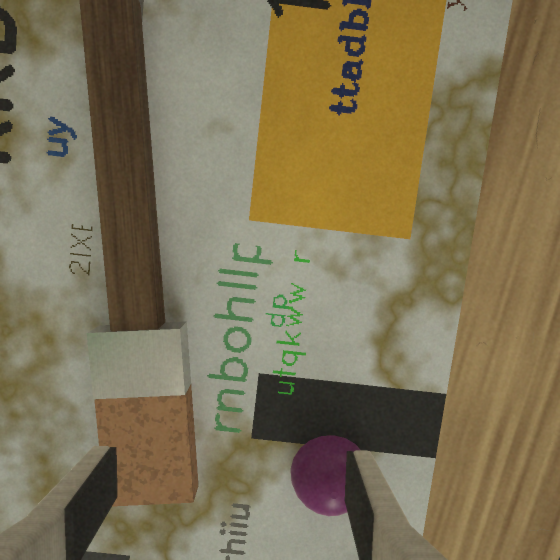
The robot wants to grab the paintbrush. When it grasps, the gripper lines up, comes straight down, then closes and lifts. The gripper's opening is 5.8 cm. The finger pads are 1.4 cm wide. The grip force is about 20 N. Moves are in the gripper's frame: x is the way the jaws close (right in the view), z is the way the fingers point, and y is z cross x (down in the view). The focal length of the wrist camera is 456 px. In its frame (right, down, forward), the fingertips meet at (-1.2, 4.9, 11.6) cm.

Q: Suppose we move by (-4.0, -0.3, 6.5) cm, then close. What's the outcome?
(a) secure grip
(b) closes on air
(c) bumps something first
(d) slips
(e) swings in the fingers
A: a
